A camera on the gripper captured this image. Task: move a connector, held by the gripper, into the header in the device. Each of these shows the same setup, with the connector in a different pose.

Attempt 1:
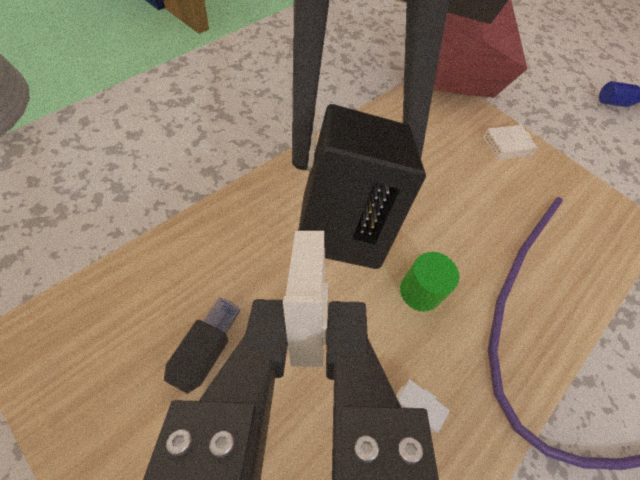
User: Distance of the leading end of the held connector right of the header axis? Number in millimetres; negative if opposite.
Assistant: -20.8
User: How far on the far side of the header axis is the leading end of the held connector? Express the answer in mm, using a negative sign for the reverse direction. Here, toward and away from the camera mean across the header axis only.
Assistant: 6.1
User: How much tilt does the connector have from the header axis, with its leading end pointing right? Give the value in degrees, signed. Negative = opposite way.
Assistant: -1
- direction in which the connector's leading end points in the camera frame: [0.02, -0.60, 0.80]

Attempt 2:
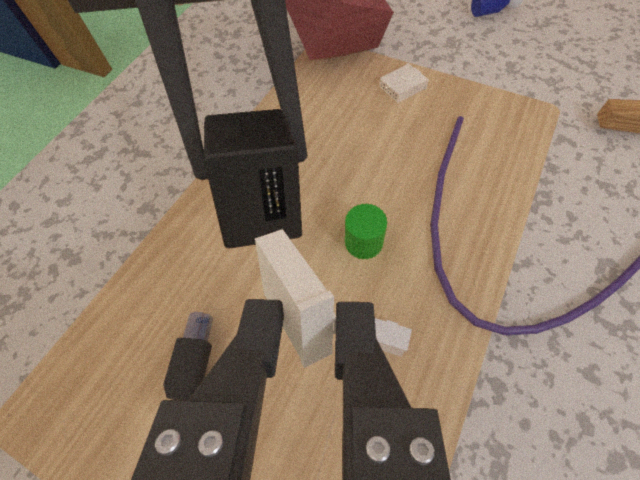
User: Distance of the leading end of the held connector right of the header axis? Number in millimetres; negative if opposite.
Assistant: -5.1
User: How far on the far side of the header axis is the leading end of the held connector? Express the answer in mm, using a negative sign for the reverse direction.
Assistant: -2.0
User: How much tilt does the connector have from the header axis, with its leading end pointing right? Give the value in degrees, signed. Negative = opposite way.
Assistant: -16
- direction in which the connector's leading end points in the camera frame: [-0.49, -0.58, 0.65]

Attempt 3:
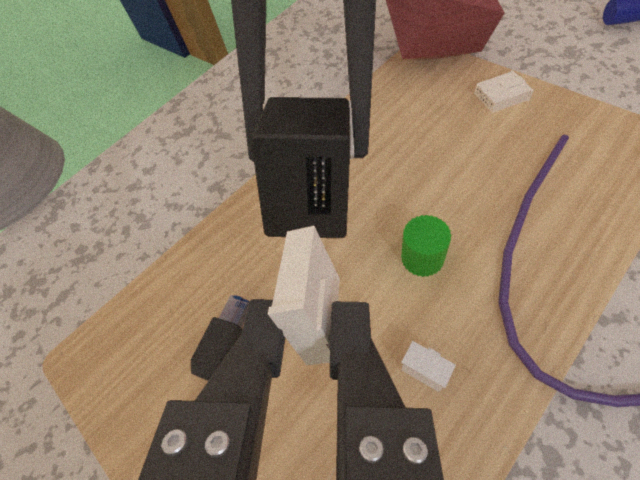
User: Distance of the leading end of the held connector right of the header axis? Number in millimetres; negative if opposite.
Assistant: 0.7
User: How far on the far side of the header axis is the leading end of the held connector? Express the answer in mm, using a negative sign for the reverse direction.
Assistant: 6.2
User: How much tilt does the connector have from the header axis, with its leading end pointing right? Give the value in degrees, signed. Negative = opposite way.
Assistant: 1
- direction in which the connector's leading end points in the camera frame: [0.06, -0.69, 0.72]

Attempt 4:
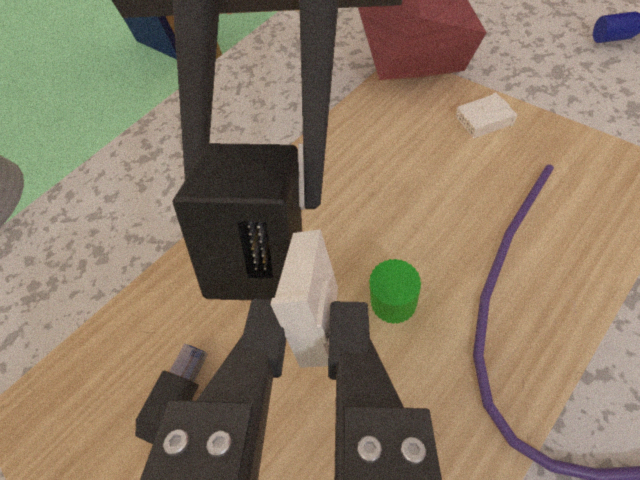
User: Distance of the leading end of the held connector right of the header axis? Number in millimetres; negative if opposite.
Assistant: 19.4
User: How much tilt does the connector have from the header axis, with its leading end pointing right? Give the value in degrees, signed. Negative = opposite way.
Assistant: 4
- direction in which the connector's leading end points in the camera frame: [0.09, -0.60, 0.79]

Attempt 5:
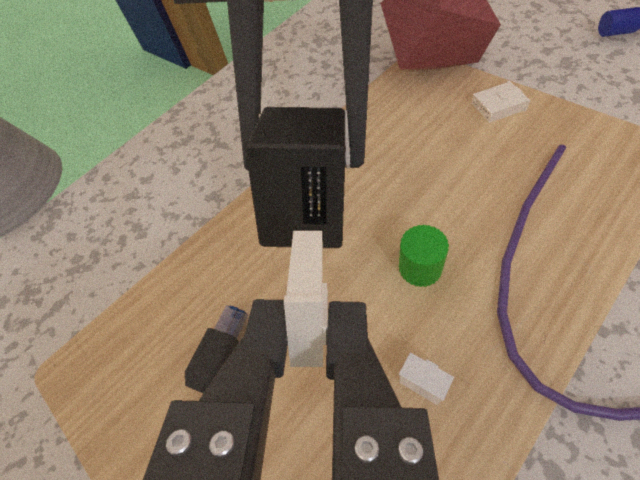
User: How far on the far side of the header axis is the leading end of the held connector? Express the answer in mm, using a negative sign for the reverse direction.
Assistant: 7.3
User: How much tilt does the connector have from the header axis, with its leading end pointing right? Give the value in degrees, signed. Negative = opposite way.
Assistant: -2
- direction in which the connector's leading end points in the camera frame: [-0.01, -0.60, 0.80]

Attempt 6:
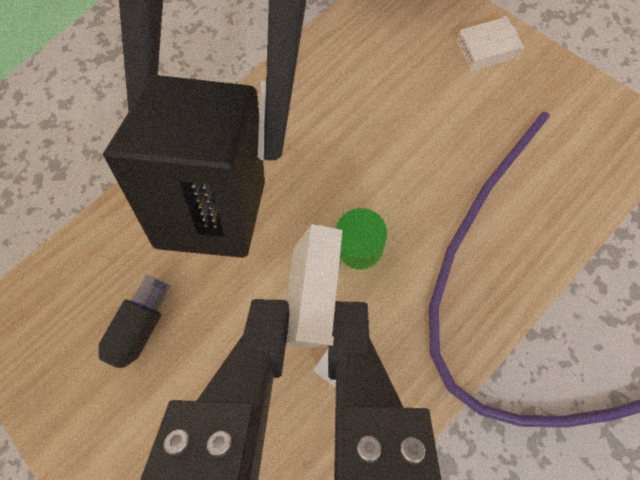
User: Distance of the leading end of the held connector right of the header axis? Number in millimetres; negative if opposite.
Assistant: 33.3
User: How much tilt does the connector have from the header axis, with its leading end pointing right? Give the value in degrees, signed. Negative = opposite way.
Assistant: -2
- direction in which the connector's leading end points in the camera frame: [0.10, -0.94, 0.33]

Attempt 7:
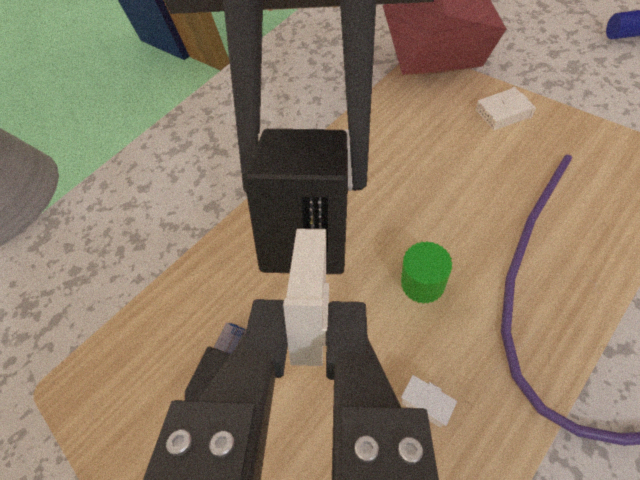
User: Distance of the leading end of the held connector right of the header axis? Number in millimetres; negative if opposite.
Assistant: 0.0
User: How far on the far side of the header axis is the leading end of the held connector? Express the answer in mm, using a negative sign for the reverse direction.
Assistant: 0.0
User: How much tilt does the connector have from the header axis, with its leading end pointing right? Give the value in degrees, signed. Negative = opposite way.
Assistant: 0
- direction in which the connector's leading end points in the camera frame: [0.03, -0.64, 0.77]
